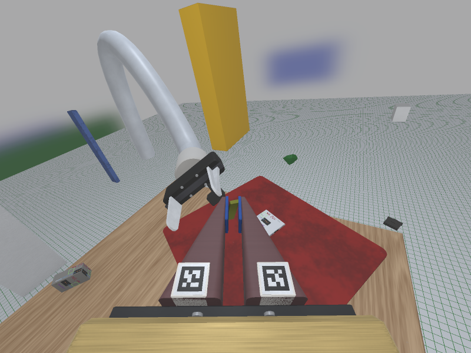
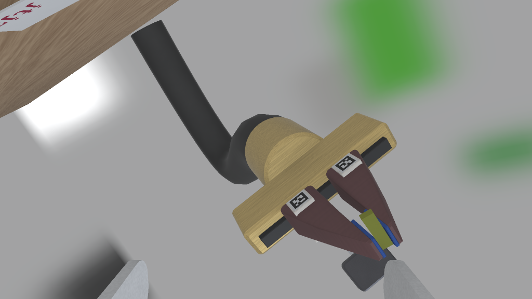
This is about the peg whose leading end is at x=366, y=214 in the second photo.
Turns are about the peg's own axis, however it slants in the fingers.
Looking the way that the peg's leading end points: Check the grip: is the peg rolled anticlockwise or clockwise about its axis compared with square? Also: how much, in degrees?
anticlockwise, 13.3 deg

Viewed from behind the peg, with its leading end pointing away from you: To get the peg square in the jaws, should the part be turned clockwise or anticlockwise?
clockwise
